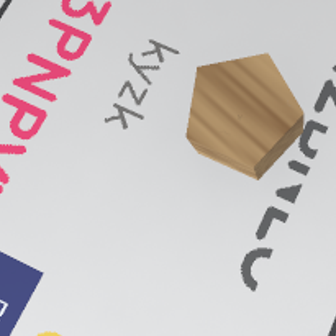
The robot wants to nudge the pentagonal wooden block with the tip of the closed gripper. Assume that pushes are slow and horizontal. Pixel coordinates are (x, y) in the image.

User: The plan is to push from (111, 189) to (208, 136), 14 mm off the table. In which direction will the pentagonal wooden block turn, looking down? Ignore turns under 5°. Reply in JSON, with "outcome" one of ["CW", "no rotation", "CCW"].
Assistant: {"outcome": "no rotation"}
